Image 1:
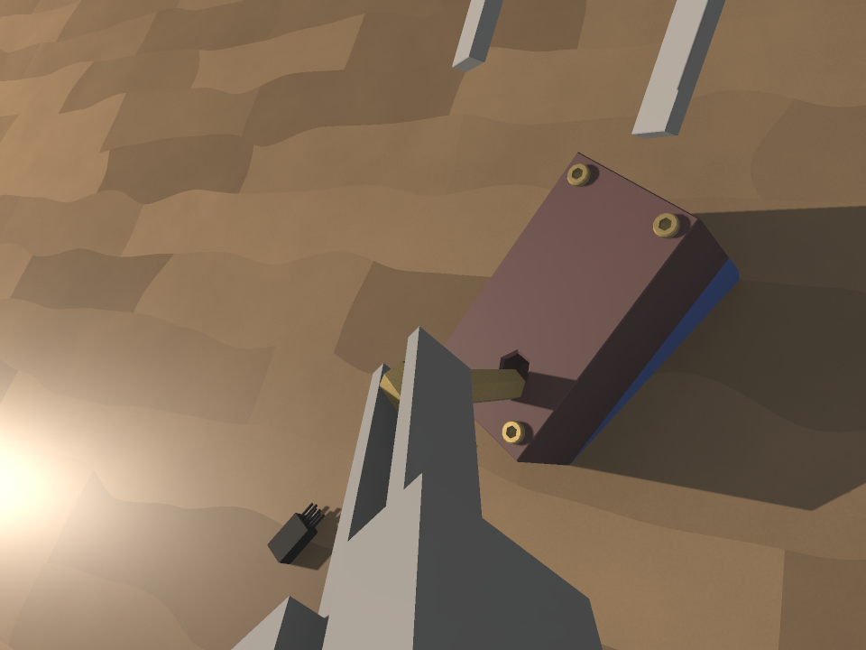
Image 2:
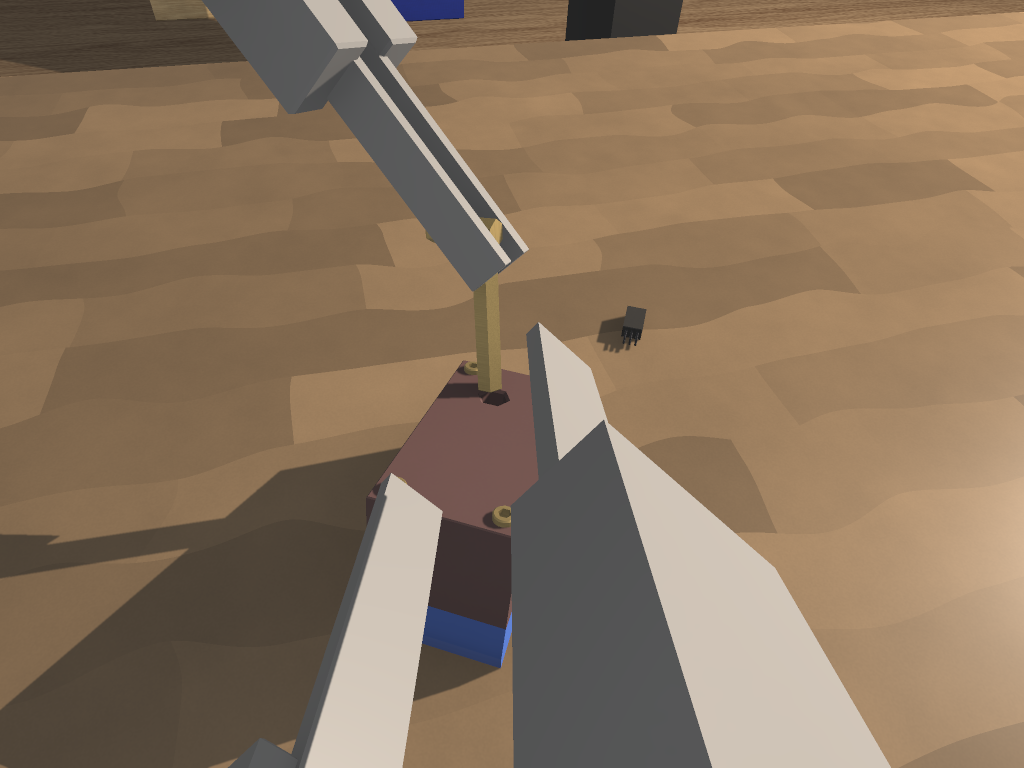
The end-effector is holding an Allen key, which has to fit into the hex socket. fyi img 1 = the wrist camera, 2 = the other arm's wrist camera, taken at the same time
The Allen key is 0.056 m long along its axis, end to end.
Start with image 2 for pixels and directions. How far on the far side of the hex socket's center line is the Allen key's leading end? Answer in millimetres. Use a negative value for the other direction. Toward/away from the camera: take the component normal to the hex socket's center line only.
4.1
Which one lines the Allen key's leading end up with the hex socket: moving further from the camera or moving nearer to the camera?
Nearer
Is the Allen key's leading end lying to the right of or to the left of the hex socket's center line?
Left
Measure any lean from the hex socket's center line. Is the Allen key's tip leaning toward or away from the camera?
It's leaning toward the camera.
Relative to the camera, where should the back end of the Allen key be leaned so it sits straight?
Toward the camera
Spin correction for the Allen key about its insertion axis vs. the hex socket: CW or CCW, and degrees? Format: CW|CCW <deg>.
CCW 11.4
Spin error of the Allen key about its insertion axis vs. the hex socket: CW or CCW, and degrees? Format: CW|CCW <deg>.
CW 11.4
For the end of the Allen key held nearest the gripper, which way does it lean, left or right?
left
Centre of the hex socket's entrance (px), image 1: (514, 369)
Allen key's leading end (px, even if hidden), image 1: (511, 384)
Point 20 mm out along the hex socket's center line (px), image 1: (476, 357)
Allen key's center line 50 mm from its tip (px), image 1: (411, 389)
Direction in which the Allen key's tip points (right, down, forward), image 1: [0.51, 0.06, 0.86]
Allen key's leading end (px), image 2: (489, 387)
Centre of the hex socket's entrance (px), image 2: (493, 396)
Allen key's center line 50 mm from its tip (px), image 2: (483, 236)
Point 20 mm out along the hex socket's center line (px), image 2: (499, 342)
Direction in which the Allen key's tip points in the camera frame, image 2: [0.03, 0.90, 0.43]
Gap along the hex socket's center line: 0.8 mm
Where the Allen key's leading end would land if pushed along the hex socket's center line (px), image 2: (489, 389)
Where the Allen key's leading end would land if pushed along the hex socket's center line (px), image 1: (512, 384)
